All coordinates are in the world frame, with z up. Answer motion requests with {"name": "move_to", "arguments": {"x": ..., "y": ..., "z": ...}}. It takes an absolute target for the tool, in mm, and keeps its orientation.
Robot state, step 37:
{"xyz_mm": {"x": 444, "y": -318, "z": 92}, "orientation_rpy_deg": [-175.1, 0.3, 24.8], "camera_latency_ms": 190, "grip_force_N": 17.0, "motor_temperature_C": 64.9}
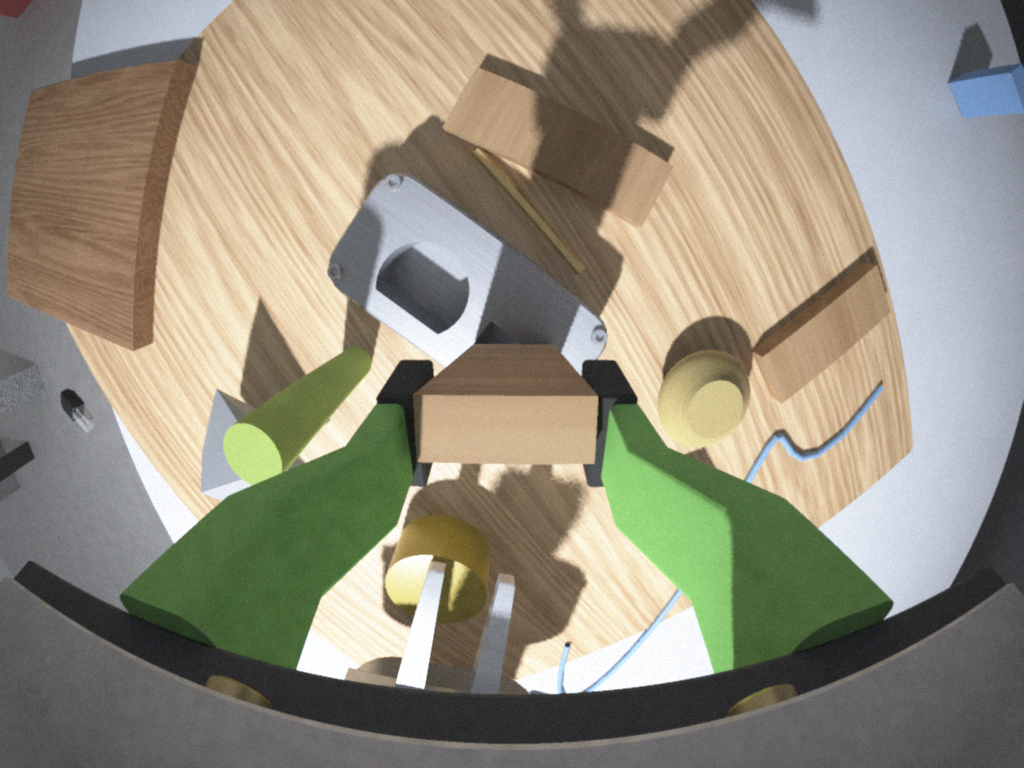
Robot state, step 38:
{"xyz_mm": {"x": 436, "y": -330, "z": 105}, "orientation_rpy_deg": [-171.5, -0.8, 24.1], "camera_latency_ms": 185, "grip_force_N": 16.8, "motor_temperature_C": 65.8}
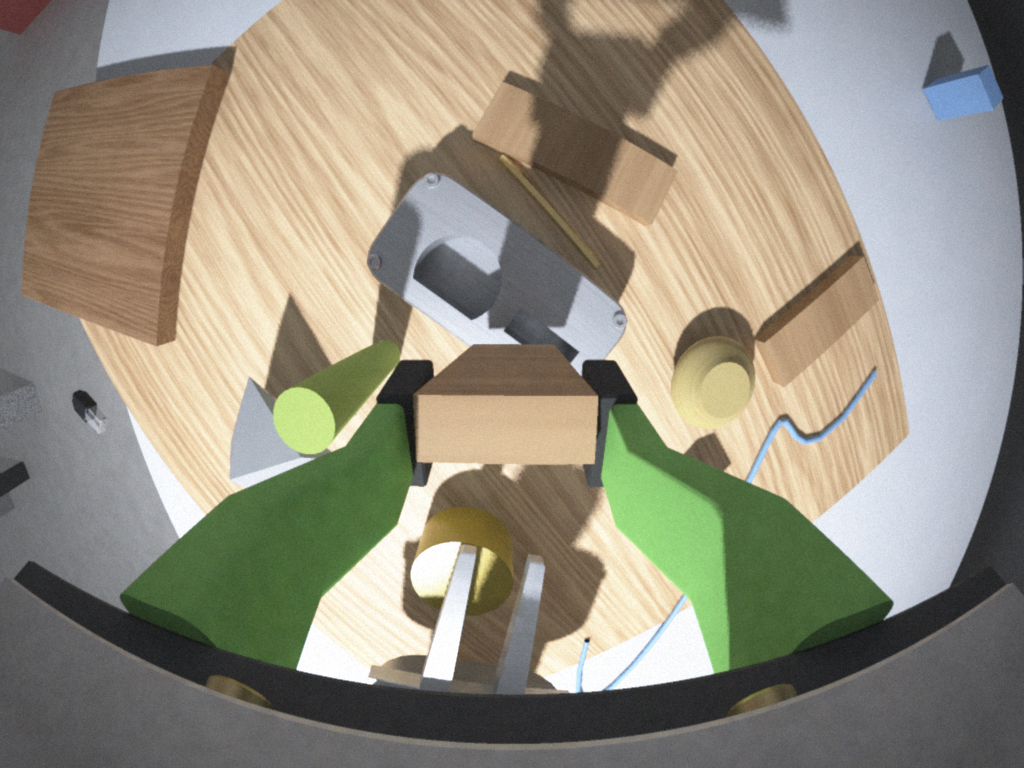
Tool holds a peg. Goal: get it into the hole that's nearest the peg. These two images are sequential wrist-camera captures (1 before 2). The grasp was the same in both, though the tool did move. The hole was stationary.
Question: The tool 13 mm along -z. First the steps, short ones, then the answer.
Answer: Now at {"x": 436, "y": -330, "z": 105}
Move by {"x": 0, "y": 0, "z": -13}
x: 436 + 0 = 436
y: -330 + 0 = -330
z: 105 - 13 = 92
Answer: {"name": "move_to", "arguments": {"x": 436, "y": -330, "z": 92}}

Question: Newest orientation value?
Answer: [-171.5, -0.8, 24.1]

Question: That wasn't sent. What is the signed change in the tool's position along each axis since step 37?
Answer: {"x": -8, "y": -12, "z": 13}
